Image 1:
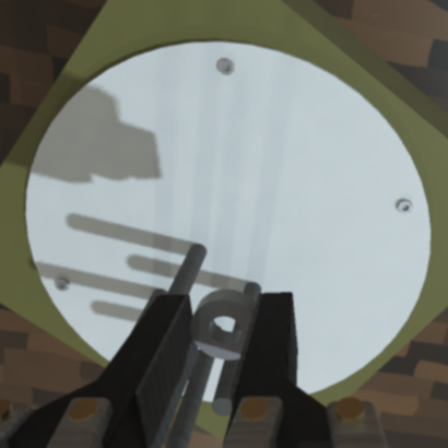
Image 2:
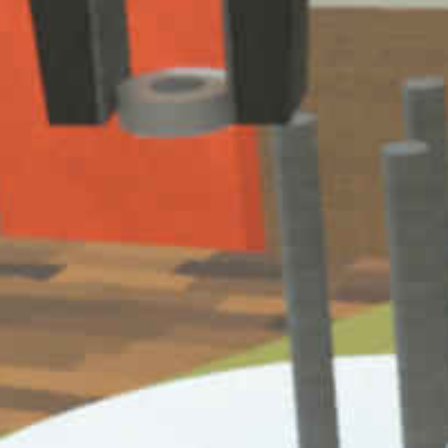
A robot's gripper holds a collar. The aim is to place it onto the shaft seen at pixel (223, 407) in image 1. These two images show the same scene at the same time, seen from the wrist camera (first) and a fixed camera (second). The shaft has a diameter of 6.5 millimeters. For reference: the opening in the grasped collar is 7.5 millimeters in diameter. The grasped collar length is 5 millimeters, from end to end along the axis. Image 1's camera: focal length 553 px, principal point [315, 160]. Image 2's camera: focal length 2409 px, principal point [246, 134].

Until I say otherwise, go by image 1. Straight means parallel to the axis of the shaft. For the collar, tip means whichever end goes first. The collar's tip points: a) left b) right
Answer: b
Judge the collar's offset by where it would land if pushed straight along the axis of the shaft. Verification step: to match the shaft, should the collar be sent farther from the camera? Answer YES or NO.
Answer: YES
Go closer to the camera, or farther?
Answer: Farther.
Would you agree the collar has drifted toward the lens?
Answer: Yes
